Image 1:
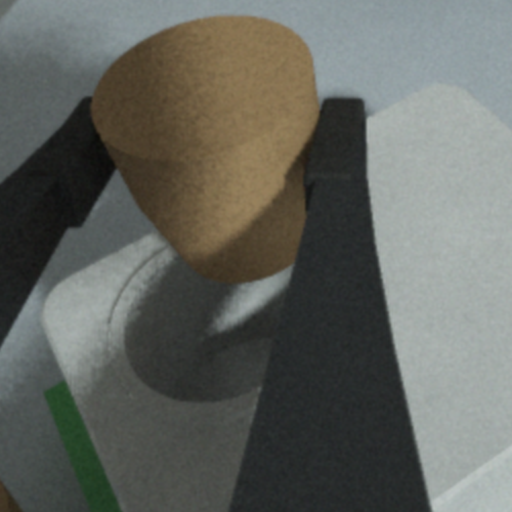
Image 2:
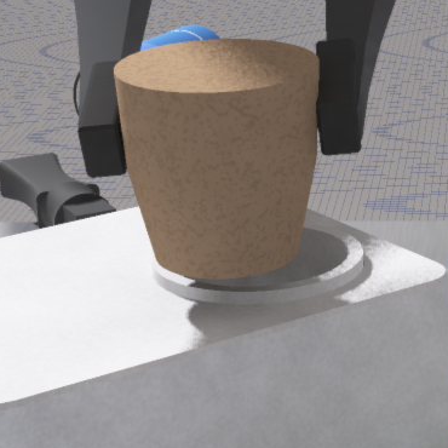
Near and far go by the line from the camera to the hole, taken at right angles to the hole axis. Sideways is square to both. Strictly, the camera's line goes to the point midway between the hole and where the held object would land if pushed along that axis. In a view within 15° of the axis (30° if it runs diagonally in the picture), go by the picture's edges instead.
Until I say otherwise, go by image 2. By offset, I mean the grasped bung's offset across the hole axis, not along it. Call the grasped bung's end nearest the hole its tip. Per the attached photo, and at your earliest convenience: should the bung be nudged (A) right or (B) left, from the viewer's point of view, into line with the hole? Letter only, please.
A
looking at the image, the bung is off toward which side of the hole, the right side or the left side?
the left side
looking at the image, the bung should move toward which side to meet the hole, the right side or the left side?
the right side
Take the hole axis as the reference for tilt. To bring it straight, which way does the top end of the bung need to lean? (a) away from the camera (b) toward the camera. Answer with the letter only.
a
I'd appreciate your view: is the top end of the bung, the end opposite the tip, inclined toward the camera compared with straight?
Yes
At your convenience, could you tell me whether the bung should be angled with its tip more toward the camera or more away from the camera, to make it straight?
Toward
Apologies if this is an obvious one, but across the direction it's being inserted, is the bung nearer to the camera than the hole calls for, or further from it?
nearer
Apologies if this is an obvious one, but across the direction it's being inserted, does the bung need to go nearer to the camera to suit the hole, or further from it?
further
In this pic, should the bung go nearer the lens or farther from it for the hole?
Farther
